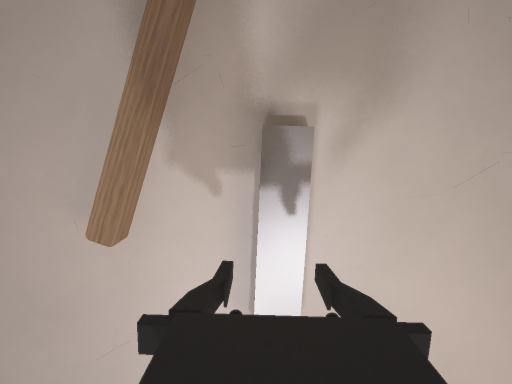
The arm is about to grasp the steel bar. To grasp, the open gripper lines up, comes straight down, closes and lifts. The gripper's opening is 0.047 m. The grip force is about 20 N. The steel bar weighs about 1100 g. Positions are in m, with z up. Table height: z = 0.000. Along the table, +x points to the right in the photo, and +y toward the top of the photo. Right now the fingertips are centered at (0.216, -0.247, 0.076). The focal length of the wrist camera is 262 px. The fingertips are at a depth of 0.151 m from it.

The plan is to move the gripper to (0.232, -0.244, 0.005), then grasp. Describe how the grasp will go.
A finger hits the steel bar on the way in.

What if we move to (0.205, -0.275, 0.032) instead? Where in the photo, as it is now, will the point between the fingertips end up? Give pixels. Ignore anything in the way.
(255, 280)

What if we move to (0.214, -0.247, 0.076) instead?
(270, 270)

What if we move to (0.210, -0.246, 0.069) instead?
(263, 264)

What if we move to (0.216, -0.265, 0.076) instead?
(273, 299)

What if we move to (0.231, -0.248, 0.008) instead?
(288, 235)

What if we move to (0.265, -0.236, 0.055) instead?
(348, 240)
